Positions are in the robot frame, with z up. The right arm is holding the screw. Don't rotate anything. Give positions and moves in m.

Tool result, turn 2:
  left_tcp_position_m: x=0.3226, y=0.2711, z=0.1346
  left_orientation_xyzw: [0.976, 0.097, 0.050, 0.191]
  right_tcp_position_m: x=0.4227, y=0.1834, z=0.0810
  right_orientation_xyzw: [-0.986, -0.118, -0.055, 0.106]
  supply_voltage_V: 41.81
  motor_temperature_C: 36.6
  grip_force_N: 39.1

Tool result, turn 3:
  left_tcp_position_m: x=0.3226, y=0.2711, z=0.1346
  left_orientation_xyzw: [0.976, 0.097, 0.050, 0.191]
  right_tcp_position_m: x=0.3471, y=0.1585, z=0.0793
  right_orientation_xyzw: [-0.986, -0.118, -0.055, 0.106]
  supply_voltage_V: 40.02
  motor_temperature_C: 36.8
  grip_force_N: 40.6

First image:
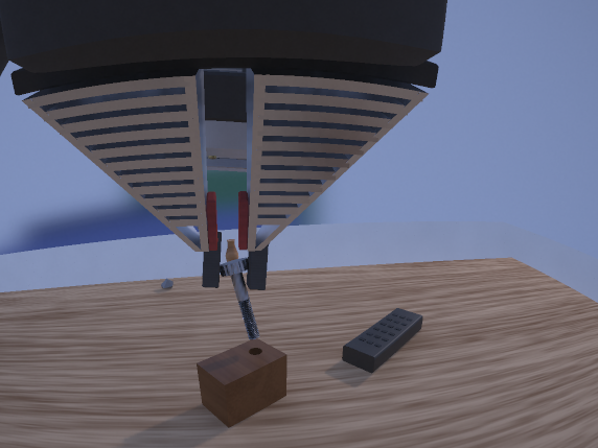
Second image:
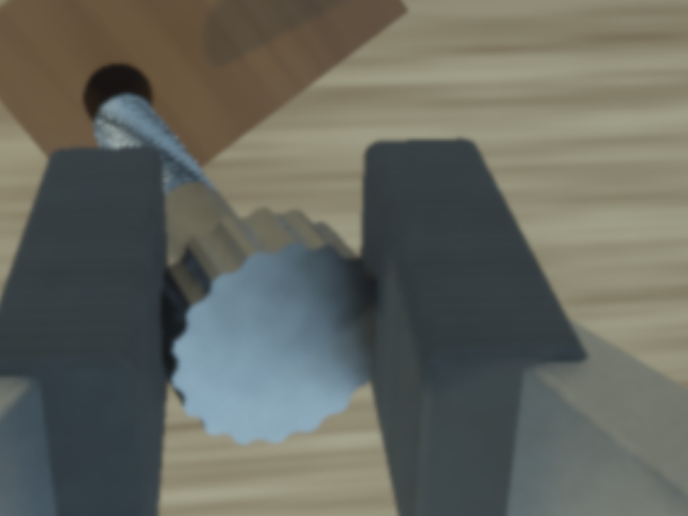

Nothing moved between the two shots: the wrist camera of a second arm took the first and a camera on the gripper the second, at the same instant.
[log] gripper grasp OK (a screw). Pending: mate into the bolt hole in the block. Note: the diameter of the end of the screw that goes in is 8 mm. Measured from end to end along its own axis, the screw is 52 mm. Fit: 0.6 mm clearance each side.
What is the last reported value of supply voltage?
40.02 V
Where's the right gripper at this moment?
x=0.3471, y=0.1585, z=0.0793
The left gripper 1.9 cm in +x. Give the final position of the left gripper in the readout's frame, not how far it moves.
x=0.3416, y=0.2711, z=0.1346
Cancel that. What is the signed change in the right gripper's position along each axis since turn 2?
x=-0.0756, y=-0.0249, z=-0.0017
